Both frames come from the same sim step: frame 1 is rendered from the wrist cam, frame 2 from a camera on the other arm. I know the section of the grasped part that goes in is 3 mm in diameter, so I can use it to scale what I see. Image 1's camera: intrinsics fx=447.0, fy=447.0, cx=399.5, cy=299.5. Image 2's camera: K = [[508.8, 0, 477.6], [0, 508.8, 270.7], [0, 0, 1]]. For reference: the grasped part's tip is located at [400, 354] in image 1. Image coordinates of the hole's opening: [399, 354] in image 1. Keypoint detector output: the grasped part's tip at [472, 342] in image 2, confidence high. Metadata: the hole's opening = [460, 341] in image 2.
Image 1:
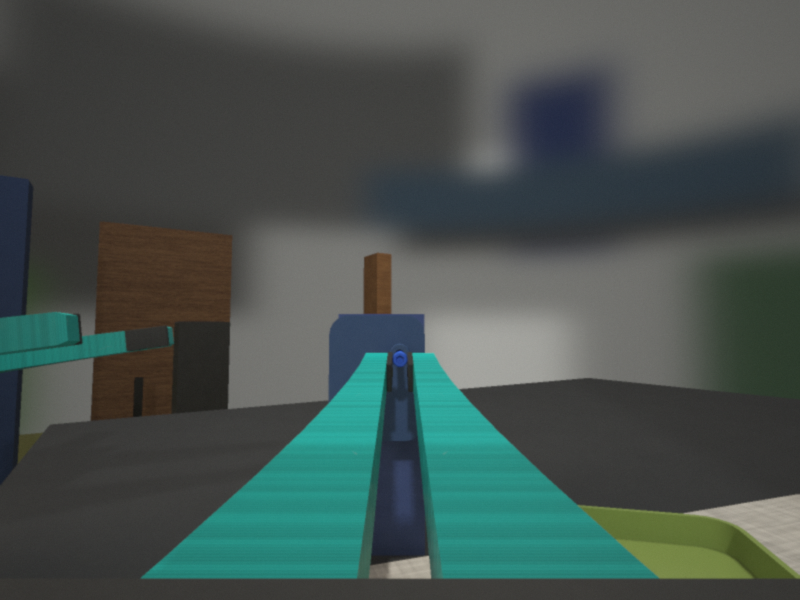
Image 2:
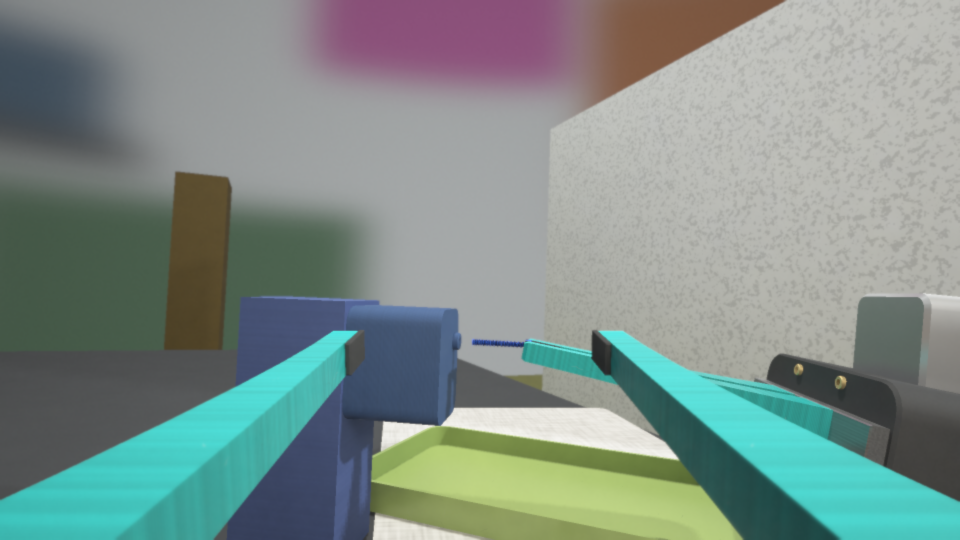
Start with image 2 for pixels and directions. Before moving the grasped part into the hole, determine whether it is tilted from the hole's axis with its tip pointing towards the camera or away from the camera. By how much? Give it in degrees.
0°

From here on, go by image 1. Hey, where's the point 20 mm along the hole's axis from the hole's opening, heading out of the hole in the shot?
[399, 357]

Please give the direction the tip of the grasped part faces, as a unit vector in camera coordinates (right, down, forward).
[0.00, 0.07, 1.00]

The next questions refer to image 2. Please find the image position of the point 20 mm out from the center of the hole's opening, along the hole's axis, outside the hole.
[503, 343]

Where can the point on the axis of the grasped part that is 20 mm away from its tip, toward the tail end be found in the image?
[516, 344]

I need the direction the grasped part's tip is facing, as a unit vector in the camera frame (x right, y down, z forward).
[-0.99, -0.03, 0.15]

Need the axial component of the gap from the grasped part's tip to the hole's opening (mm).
5.8 mm

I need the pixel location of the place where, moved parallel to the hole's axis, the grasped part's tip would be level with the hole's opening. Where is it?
[460, 341]

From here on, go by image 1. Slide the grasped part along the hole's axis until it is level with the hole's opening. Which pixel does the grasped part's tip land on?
[400, 354]
